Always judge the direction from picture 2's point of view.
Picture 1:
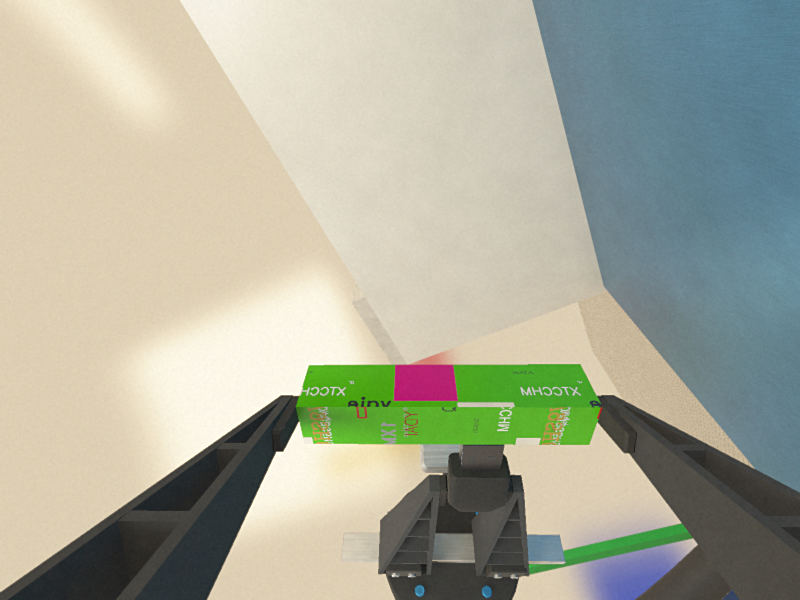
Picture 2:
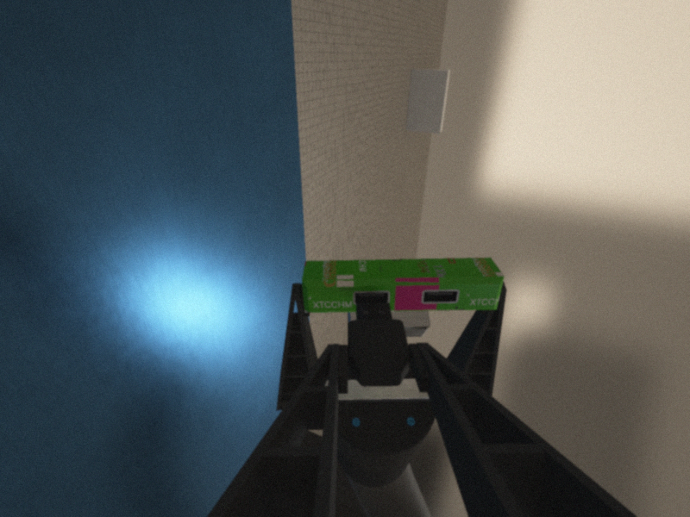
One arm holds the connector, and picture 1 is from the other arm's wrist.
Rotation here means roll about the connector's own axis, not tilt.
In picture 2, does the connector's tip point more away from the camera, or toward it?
away
